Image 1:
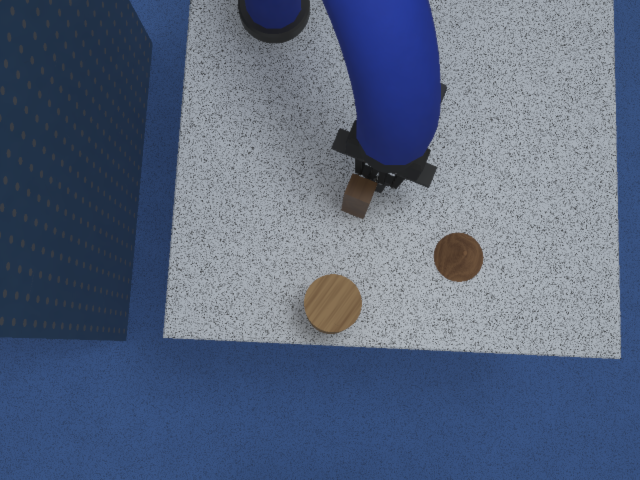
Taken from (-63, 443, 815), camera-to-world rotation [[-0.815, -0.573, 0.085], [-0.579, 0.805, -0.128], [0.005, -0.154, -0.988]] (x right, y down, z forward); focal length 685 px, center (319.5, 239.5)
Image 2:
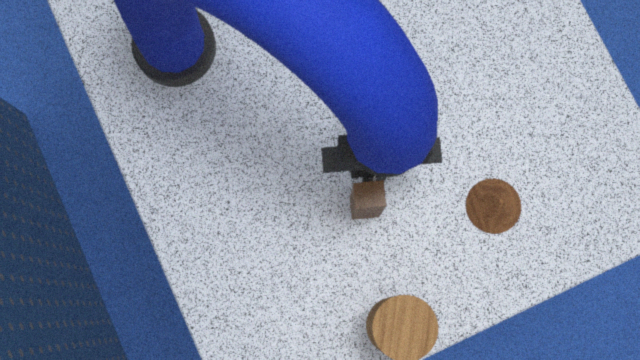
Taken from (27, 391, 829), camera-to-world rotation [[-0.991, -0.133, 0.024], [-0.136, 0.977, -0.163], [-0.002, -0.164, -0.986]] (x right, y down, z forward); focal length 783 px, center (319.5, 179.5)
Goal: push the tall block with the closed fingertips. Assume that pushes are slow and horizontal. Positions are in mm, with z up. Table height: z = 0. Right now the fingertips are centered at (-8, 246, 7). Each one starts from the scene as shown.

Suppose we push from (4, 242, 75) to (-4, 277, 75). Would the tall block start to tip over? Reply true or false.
true

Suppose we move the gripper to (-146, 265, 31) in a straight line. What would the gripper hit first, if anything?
The tall block

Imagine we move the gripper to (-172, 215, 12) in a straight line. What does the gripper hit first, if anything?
Nothing

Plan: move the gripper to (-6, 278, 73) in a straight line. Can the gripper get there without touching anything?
No.

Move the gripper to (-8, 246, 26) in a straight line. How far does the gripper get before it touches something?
All the way
